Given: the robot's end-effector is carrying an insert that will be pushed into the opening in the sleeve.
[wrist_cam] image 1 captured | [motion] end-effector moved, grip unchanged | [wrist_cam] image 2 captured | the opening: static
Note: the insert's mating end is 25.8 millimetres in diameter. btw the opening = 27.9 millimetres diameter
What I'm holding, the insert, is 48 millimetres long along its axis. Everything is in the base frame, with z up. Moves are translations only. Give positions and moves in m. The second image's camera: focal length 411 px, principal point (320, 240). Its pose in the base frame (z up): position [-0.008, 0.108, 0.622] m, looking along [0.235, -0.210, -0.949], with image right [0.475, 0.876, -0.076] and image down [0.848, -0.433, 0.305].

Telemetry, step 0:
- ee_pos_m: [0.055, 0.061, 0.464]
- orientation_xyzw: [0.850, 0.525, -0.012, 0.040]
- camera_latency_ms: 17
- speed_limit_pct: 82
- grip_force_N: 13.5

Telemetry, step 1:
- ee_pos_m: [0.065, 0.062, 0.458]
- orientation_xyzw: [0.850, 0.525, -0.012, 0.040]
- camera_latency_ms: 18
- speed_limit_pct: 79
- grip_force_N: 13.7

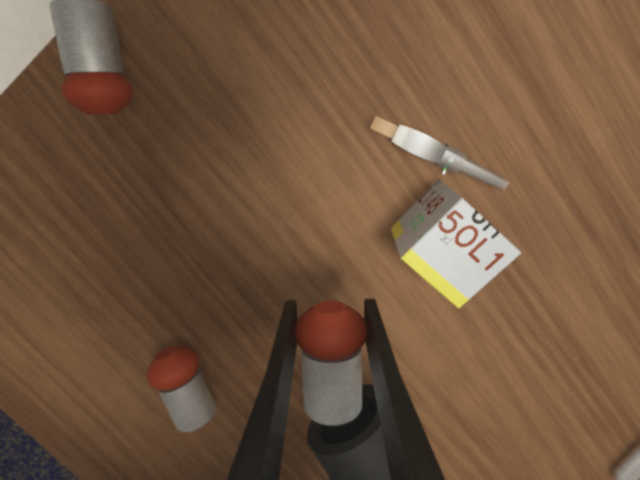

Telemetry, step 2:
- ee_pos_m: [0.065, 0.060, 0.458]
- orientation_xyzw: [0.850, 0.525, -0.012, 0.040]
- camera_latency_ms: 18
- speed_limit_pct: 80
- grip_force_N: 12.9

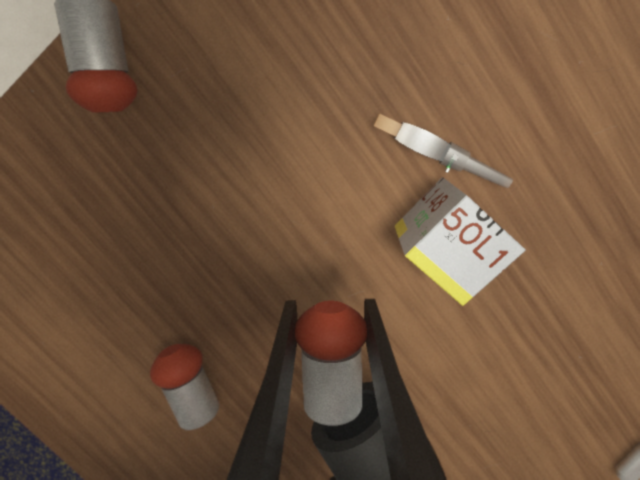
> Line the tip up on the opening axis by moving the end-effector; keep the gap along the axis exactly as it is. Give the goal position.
[0.065, 0.065, 0.457]

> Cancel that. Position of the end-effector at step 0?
[0.055, 0.061, 0.464]

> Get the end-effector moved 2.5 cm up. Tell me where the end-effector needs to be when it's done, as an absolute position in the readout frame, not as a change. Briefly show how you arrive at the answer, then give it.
Now at [0.065, 0.060, 0.458]
Move by [0.000, 0.000, 0.025]
x: 0.065 + 0.000 = 0.065
y: 0.060 + 0.000 = 0.060
z: 0.458 + 0.025 = 0.483
Final answer: [0.065, 0.060, 0.483]
